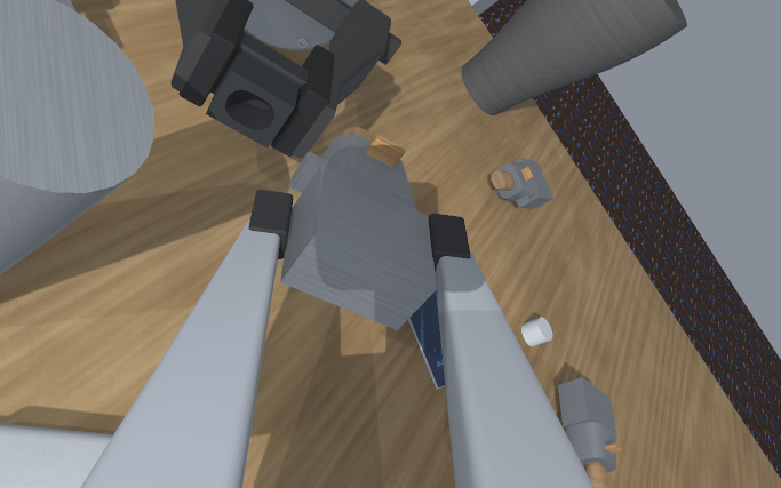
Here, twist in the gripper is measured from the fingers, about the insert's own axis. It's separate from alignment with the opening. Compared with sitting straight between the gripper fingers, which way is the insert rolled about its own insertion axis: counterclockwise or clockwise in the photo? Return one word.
clockwise

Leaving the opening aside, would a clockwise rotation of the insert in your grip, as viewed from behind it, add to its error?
Yes

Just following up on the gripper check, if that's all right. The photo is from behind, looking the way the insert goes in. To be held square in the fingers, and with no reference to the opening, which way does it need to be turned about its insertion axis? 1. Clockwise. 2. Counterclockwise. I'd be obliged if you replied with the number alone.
2

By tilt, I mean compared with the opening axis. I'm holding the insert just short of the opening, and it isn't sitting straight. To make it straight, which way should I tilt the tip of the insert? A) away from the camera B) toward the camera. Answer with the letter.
A

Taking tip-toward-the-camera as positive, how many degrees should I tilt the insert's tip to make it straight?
-2 degrees

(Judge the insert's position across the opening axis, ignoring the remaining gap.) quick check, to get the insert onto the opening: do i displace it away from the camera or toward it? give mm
toward the camera, 2.3 mm

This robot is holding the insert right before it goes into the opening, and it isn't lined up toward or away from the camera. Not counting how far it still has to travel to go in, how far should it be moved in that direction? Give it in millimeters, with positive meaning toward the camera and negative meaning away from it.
+2.3 mm

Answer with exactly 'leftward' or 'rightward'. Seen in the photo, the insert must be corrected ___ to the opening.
leftward

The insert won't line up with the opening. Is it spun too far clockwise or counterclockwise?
It's spun 3° too far counterclockwise.

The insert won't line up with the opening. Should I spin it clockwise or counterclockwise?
Spin it 3° clockwise.
